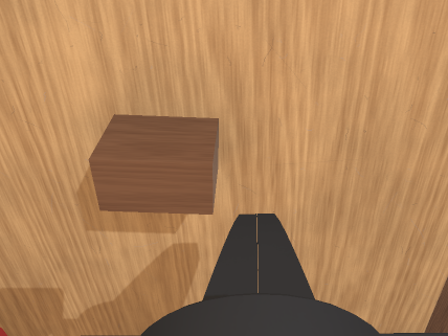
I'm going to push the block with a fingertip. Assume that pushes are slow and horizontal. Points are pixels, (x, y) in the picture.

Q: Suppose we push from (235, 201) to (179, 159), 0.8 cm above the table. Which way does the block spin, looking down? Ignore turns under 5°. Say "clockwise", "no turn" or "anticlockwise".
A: anticlockwise
